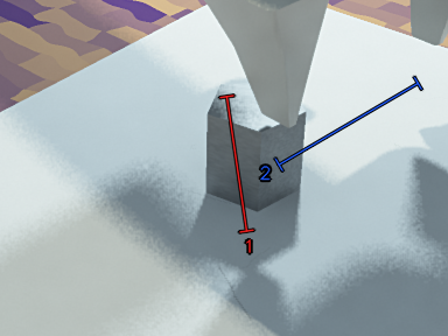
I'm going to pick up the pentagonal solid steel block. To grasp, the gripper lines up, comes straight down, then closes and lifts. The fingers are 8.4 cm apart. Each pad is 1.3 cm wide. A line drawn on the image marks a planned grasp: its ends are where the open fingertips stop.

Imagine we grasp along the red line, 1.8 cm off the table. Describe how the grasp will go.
It's held firmly, and lifts cleanly.
